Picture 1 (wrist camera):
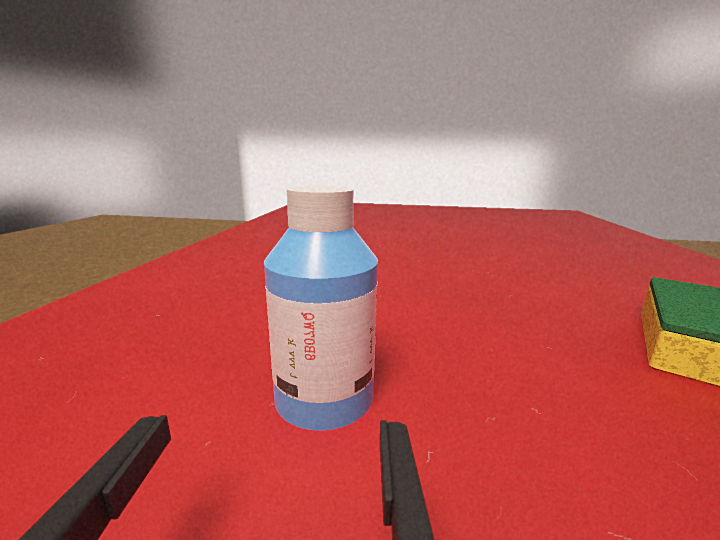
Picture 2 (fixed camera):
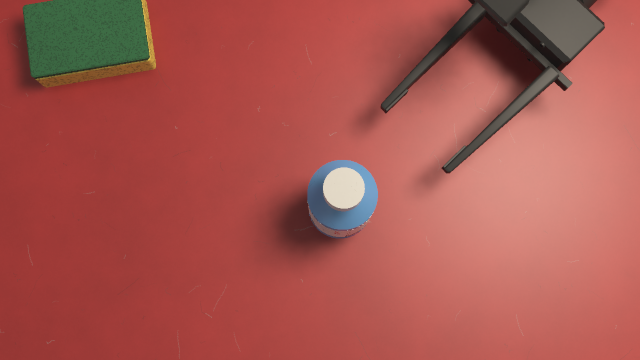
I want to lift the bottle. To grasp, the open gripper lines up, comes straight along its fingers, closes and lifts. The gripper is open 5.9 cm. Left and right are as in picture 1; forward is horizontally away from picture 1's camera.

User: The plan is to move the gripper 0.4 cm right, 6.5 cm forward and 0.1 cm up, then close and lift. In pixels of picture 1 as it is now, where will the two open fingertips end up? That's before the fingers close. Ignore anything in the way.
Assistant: (251, 318) and (380, 321)

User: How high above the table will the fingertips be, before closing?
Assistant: 4.5 cm

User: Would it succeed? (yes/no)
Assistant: yes
